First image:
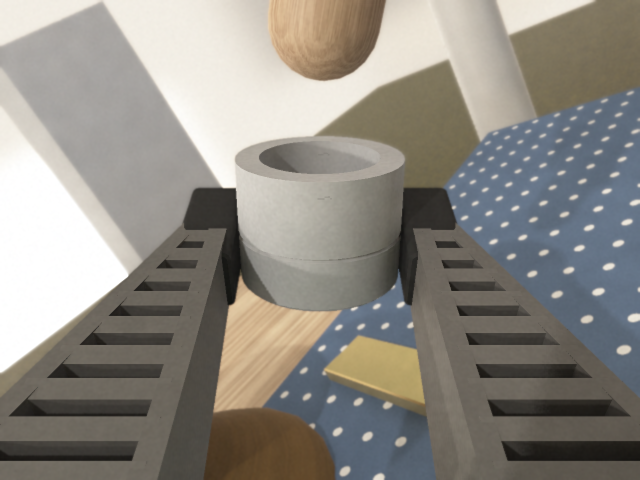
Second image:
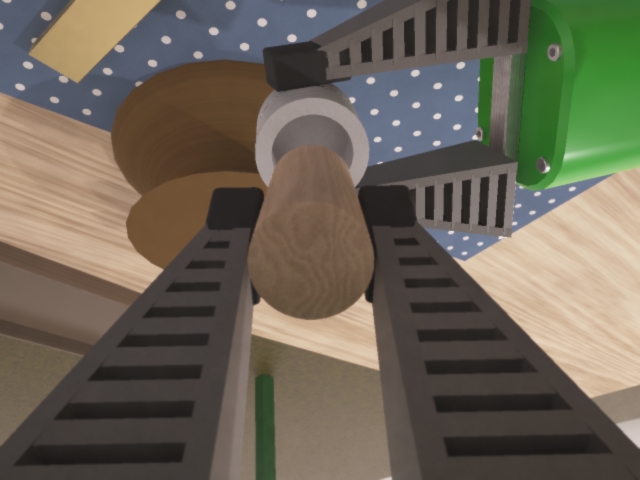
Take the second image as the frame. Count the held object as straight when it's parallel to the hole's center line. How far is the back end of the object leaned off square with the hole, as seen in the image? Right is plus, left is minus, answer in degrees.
-2°
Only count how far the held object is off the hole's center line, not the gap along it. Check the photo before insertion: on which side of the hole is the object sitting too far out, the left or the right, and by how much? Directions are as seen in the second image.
The left, 1.3 mm
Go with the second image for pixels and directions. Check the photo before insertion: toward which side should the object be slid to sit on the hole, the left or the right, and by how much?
The right, 1.3 mm
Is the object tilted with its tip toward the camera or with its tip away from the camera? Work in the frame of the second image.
It's tilted 10° with its tip away from the camera.
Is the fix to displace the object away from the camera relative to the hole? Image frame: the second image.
No
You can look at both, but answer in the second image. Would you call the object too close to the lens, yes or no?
No
